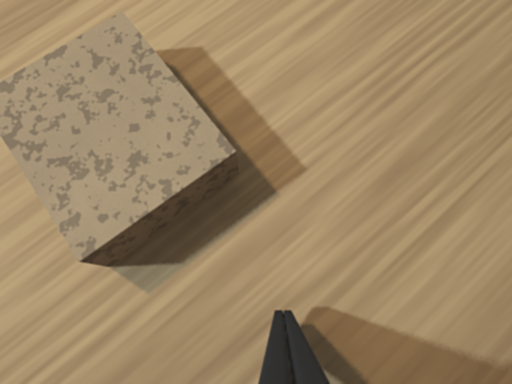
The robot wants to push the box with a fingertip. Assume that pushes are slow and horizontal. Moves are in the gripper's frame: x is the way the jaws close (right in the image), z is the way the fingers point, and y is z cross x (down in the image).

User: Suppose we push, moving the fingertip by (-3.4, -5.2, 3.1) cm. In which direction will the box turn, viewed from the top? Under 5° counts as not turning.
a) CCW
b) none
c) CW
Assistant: a

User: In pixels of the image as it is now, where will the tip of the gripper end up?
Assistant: (194, 165)

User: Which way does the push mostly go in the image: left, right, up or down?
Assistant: up

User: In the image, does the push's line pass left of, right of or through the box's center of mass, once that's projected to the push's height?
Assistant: Right of it

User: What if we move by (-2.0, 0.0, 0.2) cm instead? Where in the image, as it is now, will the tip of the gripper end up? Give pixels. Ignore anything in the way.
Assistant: (225, 324)
